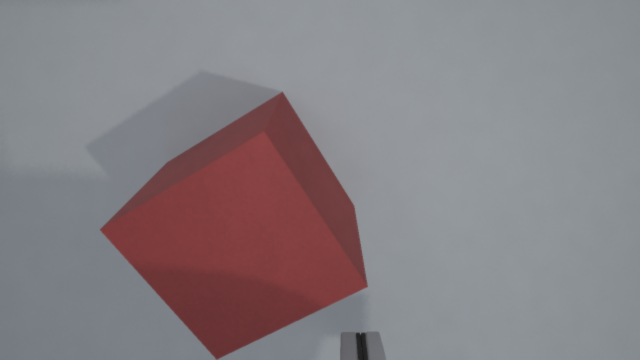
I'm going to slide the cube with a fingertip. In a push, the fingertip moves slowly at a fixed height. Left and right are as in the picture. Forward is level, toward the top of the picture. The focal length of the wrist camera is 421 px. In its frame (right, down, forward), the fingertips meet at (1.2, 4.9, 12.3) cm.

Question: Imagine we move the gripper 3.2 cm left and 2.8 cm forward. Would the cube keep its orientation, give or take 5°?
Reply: No
